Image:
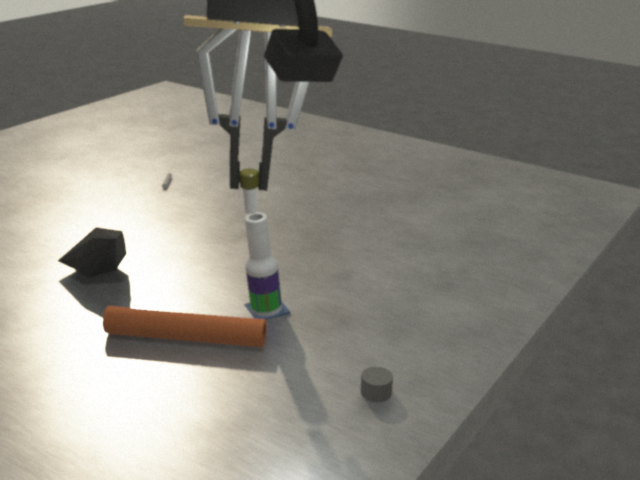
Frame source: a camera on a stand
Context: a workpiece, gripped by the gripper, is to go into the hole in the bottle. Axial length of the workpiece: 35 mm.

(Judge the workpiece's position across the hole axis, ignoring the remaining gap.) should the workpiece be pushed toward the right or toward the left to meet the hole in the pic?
toward the right
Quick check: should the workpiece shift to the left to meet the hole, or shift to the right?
It should shift to the right.
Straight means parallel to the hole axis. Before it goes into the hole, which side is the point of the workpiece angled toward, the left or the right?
It's angled toward the left.
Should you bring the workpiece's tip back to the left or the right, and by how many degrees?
The right, 3°
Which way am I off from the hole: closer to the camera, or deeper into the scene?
Closer to the camera.
